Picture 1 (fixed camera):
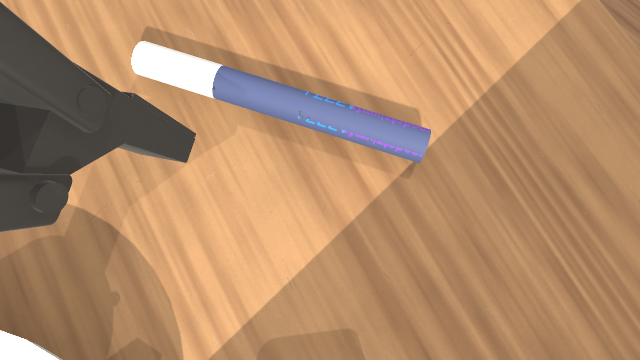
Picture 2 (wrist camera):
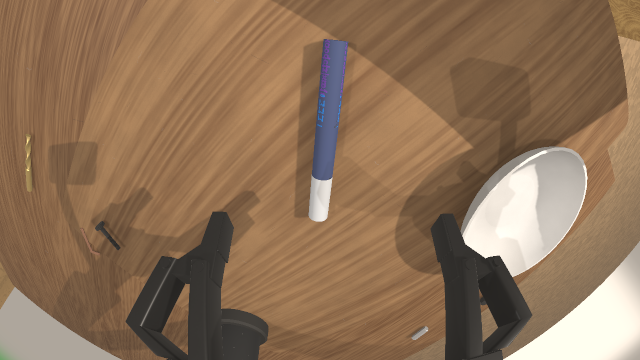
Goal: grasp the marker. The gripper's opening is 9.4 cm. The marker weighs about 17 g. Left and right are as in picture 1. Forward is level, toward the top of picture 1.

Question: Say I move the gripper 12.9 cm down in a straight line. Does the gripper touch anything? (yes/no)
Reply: yes
